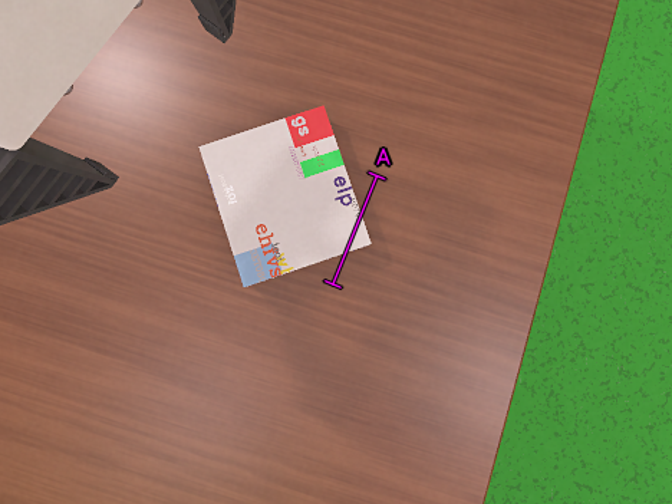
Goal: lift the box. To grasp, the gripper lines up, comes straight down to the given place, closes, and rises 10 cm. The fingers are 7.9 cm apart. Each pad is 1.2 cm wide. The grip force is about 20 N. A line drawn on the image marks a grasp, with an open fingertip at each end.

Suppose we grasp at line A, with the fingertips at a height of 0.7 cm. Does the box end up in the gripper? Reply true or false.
false
